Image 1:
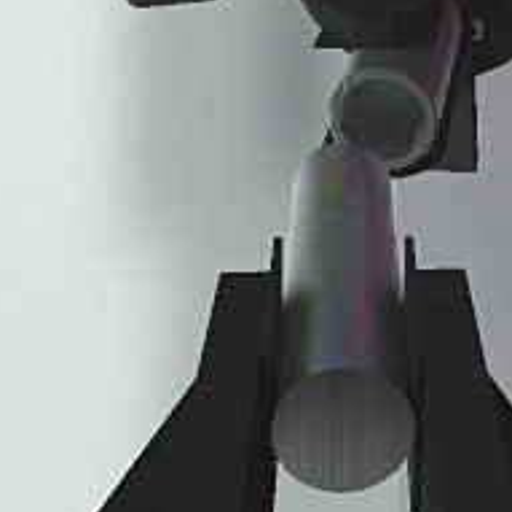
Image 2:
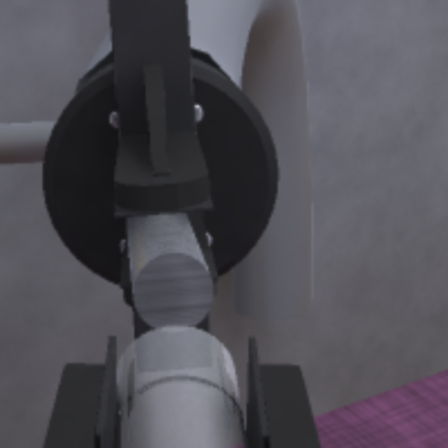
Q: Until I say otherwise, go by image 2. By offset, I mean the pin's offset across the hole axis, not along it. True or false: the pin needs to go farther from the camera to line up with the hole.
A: True
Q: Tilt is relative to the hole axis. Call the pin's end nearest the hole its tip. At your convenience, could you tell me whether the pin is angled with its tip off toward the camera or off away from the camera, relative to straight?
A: Toward
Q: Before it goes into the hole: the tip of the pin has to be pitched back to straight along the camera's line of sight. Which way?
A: Away from the lens
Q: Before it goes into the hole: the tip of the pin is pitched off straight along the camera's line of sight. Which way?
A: Toward the lens
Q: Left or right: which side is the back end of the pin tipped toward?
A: Left
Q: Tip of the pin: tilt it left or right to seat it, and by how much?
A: Left by 3°
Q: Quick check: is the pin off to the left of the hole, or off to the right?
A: It's off to the right.
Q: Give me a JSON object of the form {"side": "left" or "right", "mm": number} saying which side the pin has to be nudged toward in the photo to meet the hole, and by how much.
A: {"side": "left", "mm": 0.7}
